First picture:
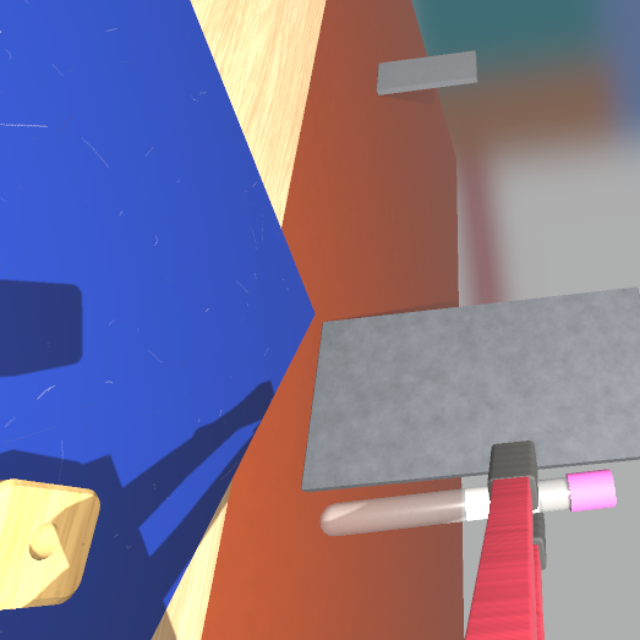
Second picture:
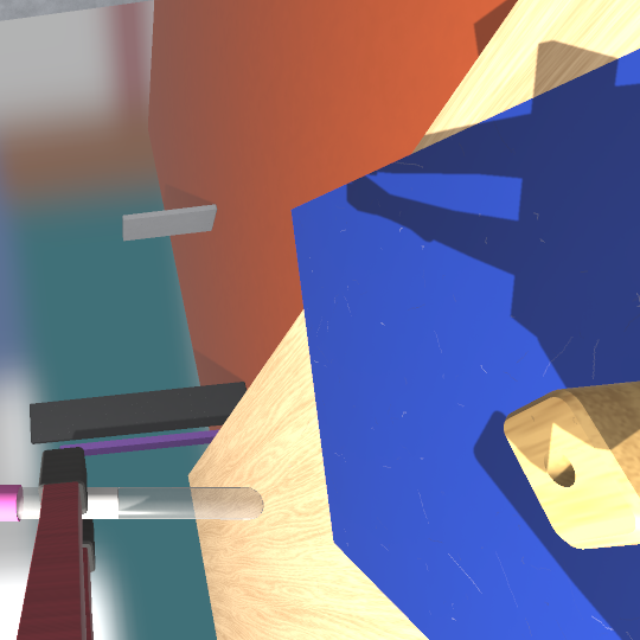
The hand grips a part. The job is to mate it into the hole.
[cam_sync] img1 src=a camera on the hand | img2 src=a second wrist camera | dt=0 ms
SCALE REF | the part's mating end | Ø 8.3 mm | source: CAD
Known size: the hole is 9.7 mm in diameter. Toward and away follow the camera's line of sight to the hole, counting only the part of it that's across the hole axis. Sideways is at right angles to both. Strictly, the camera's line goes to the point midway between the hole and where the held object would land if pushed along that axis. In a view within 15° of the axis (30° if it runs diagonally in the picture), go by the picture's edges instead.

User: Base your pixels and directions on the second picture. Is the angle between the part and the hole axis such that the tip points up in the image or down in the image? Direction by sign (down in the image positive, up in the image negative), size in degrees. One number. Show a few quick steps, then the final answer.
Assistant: Tip at [263, 503]
50 mm back along its center line: [82, 502]
If it were straight, that would be at [83, 520]
The difference has a component of 17.2 px up in the image
At about 3.84 px/mm, that's 17.2 / 3.84 = 4.5 mm
Its rear end leans asin(4.5 / 50) = 5° that way, so its tip points down in the image
Answer: 5
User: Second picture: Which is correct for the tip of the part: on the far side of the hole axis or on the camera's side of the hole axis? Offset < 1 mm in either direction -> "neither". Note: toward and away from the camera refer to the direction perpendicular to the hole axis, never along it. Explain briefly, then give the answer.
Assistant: The second picture: tip at [263, 503], hole at [559, 468]
The first picture: tip at [321, 521], hole at [44, 541]
Let g be the gap along the axis, d the offset away from the second picture's camera, and s the offset downward in the second picture
s ≈ 1.6 mm
In the second picture it looks 64.1 mm out along the axis: 0.8 g + 0.6 d = 64.1
In the first picture it looks 1.7 mm across the axis (down is positive): -0.97 d - 0.24 s = 1.7
Solving: g = 81.7 mm, d = -2.1 mm
Answer: camera's side
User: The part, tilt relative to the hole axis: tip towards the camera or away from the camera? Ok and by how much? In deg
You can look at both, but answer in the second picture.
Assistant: 2 degrees towards
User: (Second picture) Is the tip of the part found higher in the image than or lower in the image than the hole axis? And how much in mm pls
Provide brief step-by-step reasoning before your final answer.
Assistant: Tip at [263, 503], hole at [559, 468]
Gap along the axis ≈ 81.5 mm
Pushed straight in, it lands at [568, 474]
Its miss has a component of 6.9 px down in the image
Scale that way ≈ 4.24 px/mm
Offset = 6.9 / 4.24 = 1.6 mm
Answer: 1.6 mm lower
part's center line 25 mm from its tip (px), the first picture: [412, 510]
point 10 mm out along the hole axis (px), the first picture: [78, 537]
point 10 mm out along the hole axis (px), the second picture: [521, 472]
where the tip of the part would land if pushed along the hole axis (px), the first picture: [36, 548]
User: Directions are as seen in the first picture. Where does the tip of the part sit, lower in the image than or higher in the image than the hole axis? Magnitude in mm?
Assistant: 1.7 mm lower
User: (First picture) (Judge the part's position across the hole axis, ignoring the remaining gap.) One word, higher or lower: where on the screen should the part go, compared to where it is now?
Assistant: higher
